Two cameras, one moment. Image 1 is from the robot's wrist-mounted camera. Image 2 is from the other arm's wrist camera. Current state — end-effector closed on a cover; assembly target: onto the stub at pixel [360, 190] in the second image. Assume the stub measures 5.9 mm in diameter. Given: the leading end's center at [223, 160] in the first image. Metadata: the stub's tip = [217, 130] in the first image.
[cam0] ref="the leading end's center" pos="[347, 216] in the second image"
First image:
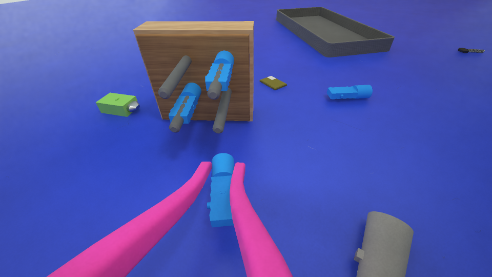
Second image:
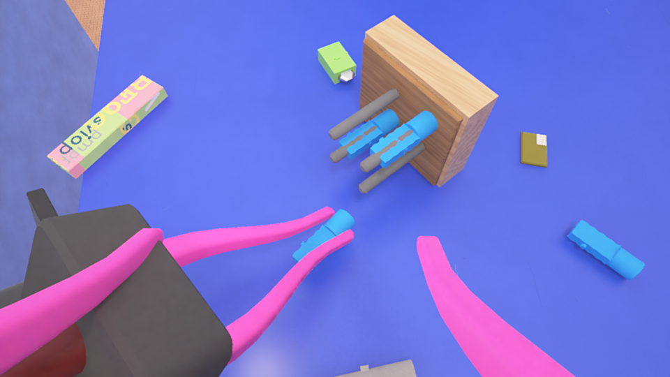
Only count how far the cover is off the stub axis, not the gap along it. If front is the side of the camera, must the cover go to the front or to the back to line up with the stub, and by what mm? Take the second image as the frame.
To the front, 9 mm.
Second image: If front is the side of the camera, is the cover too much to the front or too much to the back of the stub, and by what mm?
Too much to the back, 9 mm.
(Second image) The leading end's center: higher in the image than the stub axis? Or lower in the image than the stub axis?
lower
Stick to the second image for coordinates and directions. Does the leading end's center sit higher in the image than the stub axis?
no
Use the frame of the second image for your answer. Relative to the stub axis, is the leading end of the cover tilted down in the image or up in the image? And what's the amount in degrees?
up, 8°
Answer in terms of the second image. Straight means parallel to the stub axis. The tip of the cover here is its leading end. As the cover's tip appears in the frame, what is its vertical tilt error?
Tip tilted up
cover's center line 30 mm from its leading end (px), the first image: [223, 211]
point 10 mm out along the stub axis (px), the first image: [214, 143]
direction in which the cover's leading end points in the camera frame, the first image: [-0.10, -0.65, 0.75]
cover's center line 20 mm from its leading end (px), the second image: [321, 243]
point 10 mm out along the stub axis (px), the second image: [345, 201]
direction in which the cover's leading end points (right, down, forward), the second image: [0.68, -0.65, 0.34]
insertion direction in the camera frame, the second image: [0.78, -0.56, 0.29]
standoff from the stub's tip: 11 mm
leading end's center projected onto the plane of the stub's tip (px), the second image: [364, 204]
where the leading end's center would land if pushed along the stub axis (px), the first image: [225, 145]
